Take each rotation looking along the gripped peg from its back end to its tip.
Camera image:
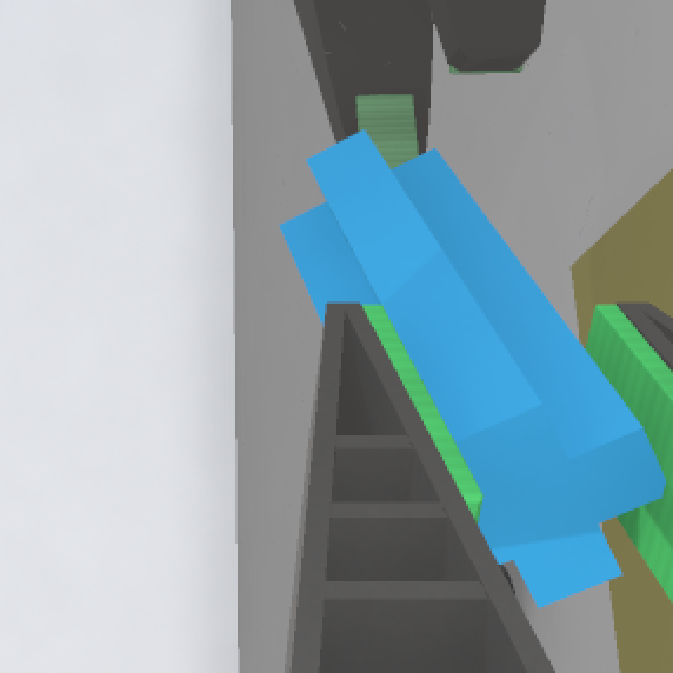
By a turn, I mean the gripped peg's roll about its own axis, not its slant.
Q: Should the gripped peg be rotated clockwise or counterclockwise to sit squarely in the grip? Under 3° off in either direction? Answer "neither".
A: Clockwise
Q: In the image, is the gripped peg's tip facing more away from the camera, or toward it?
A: Away
